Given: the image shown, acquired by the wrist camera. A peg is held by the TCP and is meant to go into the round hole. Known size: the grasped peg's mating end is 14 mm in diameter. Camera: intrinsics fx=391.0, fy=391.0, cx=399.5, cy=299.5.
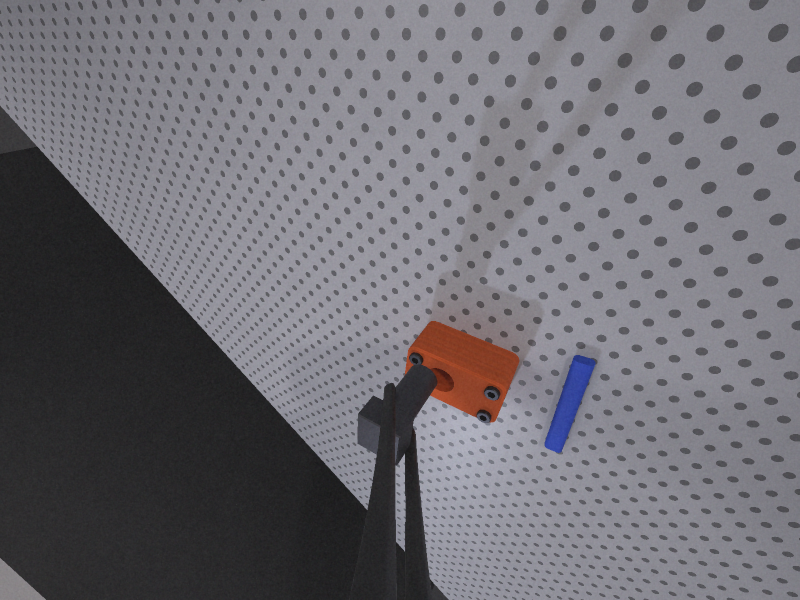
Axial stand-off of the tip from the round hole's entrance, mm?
8.3 mm

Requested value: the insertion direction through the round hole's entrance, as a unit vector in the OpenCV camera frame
[0.47, -0.50, 0.72]

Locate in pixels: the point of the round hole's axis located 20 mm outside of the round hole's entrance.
(421, 410)

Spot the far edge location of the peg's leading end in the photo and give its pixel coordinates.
(418, 385)

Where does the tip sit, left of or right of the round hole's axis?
left

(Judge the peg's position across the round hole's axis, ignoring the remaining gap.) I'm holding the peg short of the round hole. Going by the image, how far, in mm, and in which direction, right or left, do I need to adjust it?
7.1 mm, right

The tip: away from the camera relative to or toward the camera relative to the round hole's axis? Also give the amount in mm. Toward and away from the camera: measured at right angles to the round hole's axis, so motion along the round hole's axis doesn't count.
5.0 mm toward

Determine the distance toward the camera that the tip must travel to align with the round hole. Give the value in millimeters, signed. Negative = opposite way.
-5.0

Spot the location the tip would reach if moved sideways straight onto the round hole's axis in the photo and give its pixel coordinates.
(432, 392)

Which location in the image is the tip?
(423, 377)

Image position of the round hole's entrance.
(439, 380)

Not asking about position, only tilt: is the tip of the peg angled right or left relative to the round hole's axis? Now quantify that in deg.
1.5° right

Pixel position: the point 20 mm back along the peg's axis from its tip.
(401, 407)

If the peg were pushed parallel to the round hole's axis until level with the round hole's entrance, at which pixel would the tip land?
(430, 365)

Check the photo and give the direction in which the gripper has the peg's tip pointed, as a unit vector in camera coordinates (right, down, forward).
[0.49, -0.48, 0.73]
